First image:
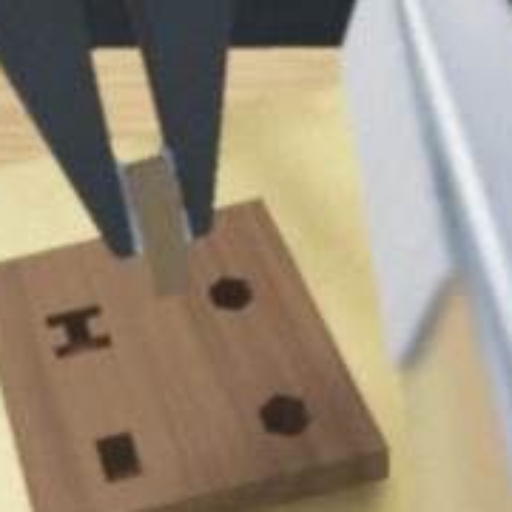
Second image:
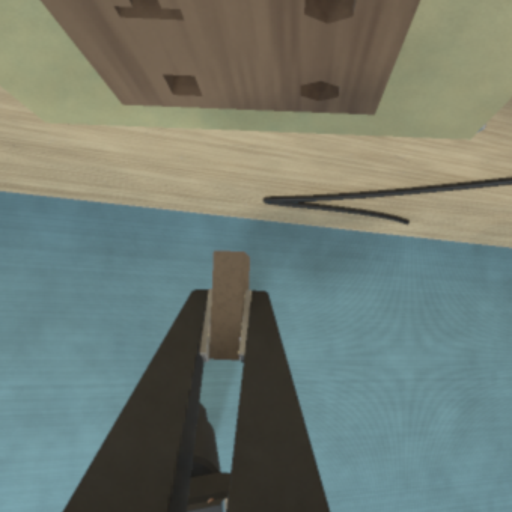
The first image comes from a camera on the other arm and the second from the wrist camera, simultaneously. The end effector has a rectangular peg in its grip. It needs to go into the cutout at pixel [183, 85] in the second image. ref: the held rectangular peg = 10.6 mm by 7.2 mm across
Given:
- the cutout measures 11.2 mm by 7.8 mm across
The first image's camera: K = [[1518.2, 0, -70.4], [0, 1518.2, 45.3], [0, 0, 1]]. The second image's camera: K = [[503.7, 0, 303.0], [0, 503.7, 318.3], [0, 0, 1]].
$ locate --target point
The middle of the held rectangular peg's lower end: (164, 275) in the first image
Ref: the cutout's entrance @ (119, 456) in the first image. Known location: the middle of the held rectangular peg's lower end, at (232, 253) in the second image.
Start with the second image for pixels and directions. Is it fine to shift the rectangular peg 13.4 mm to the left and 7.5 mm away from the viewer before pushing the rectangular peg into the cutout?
No. Turn the rectangular peg 2.5 deg clockwise, as seen from its tail end. Then make that move, and slide it straight in.
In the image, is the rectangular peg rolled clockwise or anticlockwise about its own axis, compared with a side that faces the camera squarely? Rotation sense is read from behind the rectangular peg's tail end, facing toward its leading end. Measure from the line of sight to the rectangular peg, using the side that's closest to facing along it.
anticlockwise
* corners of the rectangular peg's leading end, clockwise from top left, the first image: (137, 261), (173, 250), (192, 289), (154, 300)
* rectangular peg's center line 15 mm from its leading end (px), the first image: (156, 219)
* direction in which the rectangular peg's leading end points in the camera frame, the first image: [0.18, 0.77, 0.61]
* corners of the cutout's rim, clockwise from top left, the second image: (162, 74), (194, 75), (202, 96), (173, 95)
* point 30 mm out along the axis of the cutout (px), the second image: (179, 203)
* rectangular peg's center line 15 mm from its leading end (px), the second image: (230, 315)
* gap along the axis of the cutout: 43.0 mm
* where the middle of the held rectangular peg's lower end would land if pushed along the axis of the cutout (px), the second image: (238, 78)
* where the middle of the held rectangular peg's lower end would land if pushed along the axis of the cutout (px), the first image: (181, 420)
